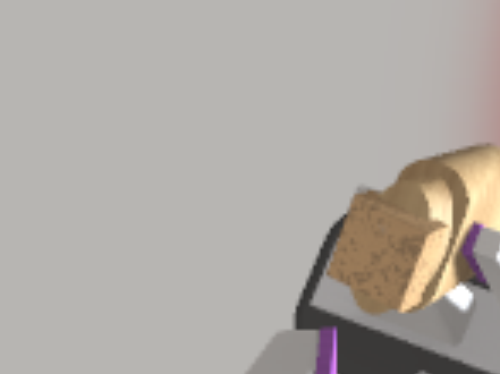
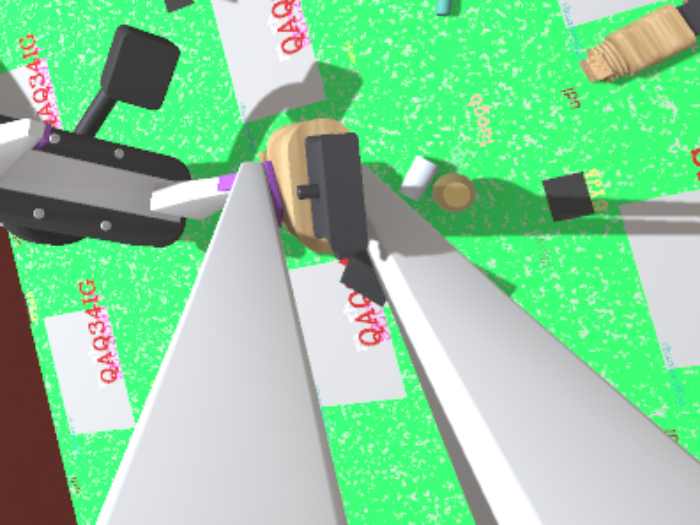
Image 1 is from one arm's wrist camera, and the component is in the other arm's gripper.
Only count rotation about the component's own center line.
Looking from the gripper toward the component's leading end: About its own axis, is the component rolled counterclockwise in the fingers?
yes
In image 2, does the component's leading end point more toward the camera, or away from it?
away
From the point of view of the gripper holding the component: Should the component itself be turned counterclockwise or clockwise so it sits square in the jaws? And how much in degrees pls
clockwise, 6°
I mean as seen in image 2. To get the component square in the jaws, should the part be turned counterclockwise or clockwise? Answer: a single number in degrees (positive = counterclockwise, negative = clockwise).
-6
